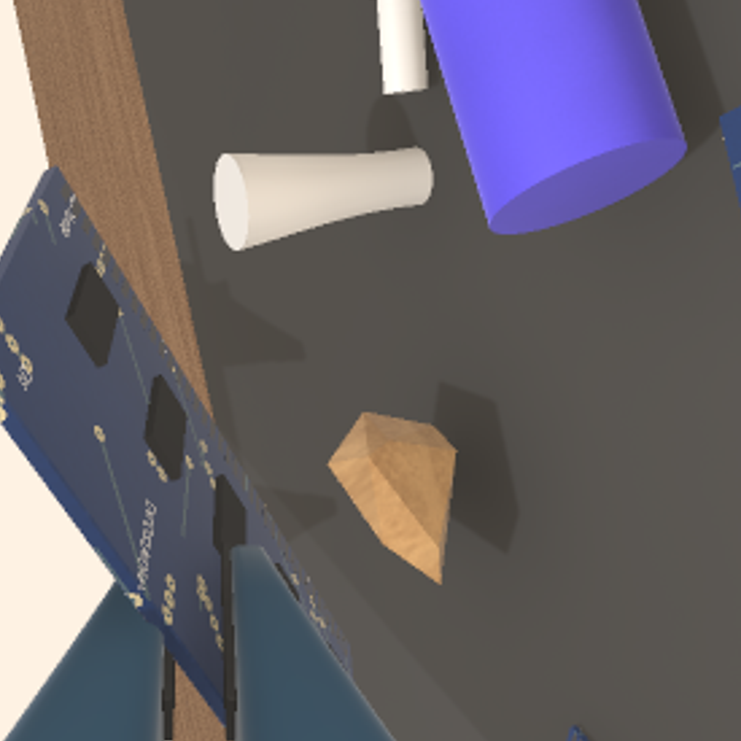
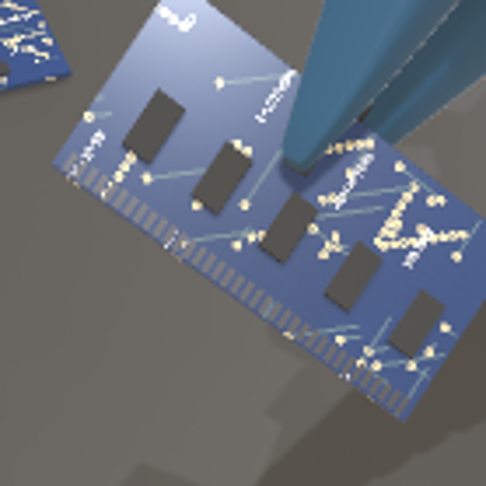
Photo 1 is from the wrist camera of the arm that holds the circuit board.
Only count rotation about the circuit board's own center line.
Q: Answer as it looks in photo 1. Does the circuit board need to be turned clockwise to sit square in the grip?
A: Yes

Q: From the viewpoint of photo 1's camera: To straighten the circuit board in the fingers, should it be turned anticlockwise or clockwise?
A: Clockwise

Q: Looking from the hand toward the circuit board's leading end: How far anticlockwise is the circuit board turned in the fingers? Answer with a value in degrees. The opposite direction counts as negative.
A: 28
